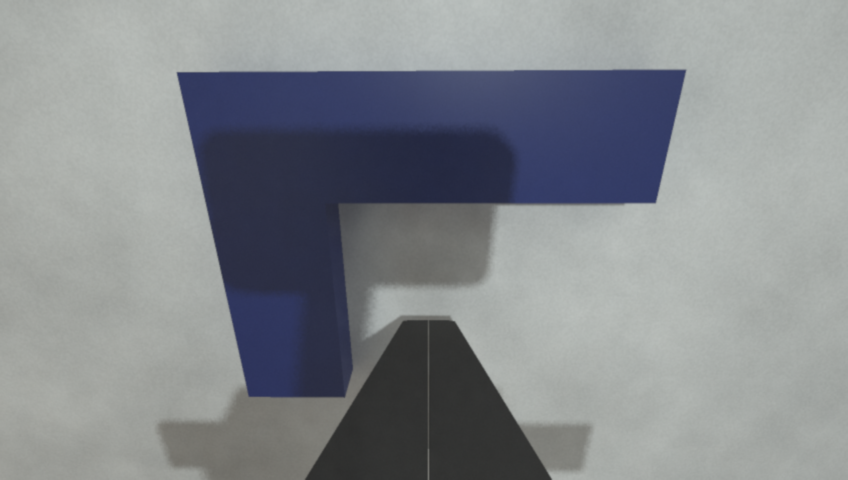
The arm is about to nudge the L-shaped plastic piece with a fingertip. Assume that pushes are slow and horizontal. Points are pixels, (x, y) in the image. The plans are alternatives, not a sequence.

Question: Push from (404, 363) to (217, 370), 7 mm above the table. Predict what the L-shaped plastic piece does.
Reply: It slides, and turns clockwise by about 30° (seen from above).

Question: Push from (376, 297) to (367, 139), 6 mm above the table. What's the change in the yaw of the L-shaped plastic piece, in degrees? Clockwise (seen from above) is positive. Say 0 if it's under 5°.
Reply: 0

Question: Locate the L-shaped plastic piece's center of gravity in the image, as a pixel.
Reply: (374, 202)

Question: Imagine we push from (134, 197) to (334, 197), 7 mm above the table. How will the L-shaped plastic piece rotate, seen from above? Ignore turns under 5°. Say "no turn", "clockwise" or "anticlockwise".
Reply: no turn

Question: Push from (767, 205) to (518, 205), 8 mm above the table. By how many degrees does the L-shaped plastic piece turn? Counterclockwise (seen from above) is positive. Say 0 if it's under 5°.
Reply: 0

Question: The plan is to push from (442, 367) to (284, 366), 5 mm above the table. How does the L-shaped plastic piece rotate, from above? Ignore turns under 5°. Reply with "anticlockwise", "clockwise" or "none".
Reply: clockwise
